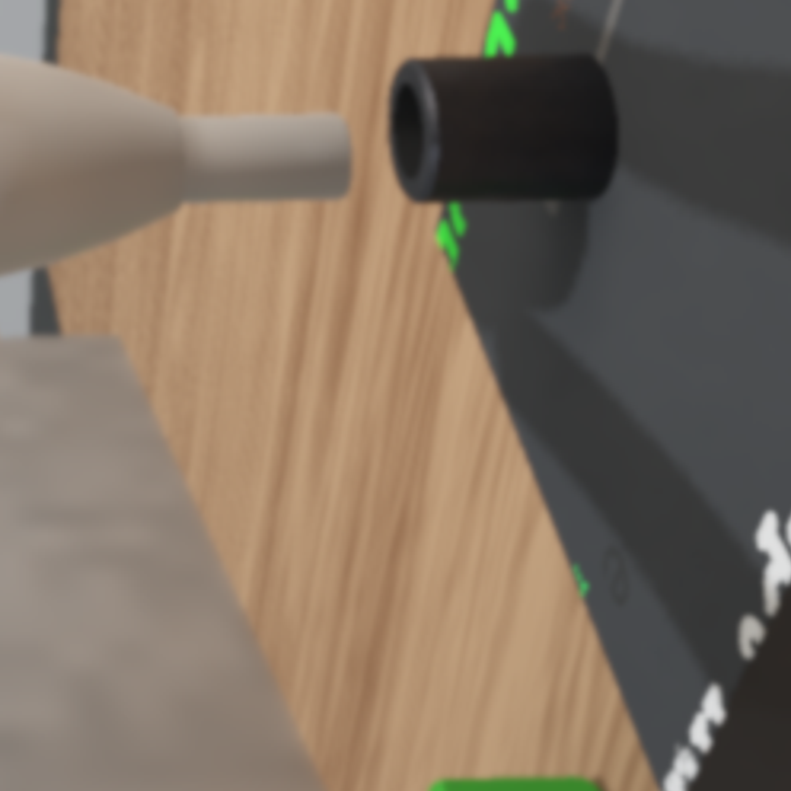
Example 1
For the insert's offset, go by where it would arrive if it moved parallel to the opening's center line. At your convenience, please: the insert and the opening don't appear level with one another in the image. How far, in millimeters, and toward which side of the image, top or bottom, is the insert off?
Toward the bottom, 2 mm
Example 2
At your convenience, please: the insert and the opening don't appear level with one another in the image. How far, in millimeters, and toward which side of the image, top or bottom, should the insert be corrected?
Toward the top, 2 mm
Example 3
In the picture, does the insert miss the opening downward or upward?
It misses downward in the picture.
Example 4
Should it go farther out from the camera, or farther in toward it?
Farther out from the camera, 1 mm.
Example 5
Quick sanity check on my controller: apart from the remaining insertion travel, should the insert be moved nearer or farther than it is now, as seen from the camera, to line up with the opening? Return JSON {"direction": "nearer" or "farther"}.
{"direction": "farther"}
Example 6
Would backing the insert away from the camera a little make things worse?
No
